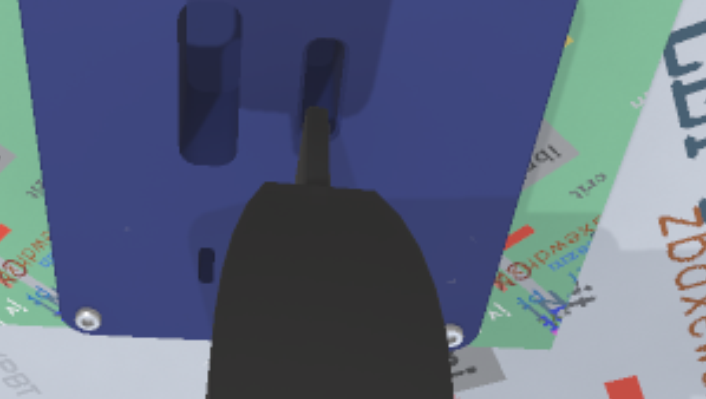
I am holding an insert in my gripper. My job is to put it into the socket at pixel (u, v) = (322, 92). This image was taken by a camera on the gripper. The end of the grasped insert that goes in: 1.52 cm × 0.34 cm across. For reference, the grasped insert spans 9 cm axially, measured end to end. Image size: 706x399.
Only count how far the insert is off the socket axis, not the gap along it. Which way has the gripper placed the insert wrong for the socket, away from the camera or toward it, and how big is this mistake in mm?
Away from the camera, 6.7 mm.

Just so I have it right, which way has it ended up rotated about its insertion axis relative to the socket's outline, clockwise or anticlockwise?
Clockwise

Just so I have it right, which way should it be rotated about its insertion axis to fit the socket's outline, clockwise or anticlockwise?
Anticlockwise

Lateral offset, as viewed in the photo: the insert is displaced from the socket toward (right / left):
Left
